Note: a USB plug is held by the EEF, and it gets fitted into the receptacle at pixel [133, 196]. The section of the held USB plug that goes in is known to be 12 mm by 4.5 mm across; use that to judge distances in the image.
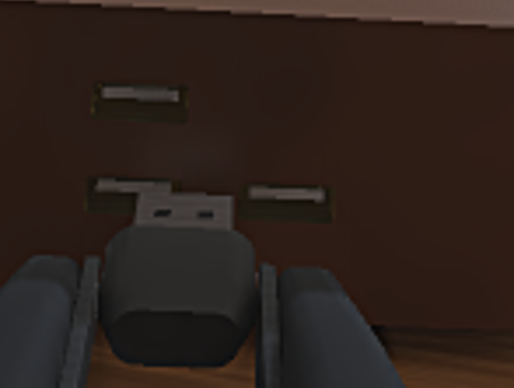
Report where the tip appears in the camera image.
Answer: (184,210)
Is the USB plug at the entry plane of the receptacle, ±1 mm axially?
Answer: No
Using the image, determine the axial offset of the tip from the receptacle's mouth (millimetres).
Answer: 3 mm
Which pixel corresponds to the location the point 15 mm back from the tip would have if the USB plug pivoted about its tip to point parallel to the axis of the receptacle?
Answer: (180,269)
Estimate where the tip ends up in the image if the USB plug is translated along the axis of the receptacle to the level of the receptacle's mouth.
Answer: (185,199)
